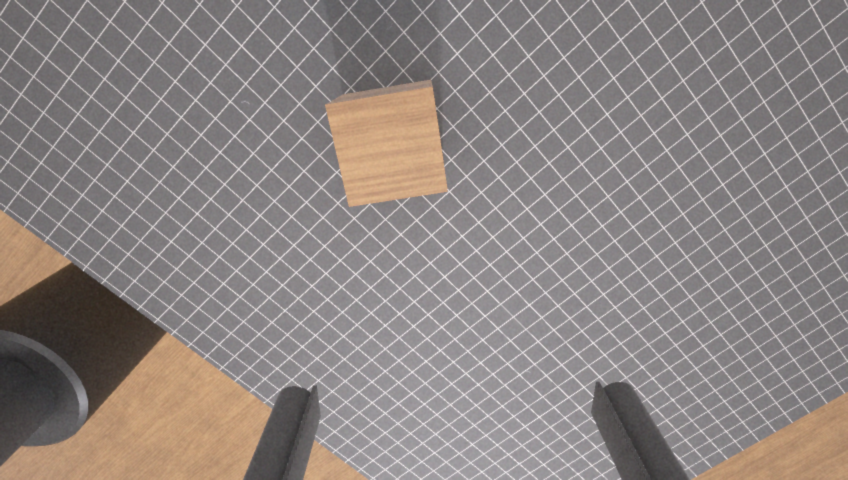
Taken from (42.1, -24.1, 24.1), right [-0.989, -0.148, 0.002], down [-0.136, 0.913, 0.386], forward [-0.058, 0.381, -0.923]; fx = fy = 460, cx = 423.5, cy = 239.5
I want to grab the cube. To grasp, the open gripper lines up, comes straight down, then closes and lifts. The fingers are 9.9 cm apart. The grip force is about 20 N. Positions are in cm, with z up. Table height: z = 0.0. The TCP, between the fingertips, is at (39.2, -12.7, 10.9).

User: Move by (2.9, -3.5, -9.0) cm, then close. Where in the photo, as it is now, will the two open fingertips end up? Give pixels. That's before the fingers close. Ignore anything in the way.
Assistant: (302, 215) and (496, 212)

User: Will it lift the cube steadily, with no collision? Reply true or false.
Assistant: false

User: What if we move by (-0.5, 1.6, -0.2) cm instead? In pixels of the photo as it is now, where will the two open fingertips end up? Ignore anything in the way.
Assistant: (331, 429) and (591, 426)

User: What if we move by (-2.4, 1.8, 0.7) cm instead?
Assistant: (377, 459) and (647, 455)

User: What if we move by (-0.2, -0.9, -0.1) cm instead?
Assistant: (327, 378) and (604, 375)
